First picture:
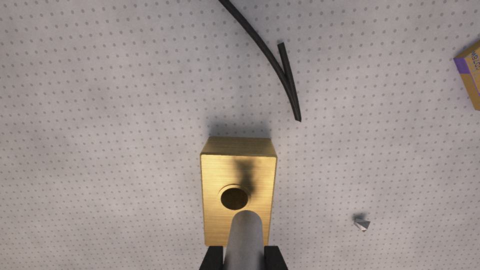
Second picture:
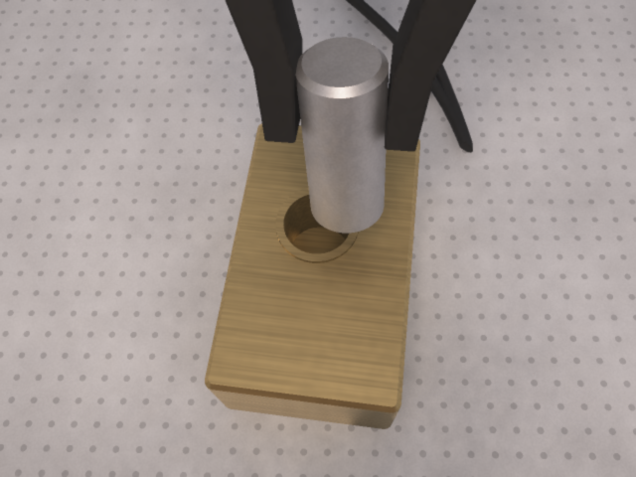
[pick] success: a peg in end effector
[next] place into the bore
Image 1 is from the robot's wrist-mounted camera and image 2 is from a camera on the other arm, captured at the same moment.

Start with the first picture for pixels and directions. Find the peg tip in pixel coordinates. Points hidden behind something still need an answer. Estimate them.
x=246, y=222

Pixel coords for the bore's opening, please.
x=234, y=199

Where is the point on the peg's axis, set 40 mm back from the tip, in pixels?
x=244, y=262

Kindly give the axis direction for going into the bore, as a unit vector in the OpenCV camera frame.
[0.01, -0.34, 0.94]

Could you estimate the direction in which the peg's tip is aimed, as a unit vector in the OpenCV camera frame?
[0.06, -0.15, 0.99]

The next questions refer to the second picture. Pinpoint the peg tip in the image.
x=347, y=207

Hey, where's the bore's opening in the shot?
x=317, y=223

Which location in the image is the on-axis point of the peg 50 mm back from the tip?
x=342, y=98

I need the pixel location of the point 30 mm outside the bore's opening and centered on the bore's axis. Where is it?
x=314, y=185

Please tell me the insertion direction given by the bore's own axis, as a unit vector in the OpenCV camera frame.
[0.03, 0.43, 0.90]

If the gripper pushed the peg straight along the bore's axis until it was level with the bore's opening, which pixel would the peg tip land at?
x=346, y=235

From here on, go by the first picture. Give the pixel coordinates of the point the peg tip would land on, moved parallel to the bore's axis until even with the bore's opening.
x=246, y=203

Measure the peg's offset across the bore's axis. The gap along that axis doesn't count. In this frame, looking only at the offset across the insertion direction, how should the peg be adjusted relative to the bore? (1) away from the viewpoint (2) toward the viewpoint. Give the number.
2

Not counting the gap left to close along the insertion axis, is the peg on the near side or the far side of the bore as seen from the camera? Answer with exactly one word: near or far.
far

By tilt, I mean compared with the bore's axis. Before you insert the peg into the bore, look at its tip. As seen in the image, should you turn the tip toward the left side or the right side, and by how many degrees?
The left side, 3.3 degrees

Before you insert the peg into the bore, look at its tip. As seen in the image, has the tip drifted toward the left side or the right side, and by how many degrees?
The right side, 3.3 degrees

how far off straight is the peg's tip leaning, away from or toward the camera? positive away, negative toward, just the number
+11.2°

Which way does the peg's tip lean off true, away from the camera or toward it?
Away
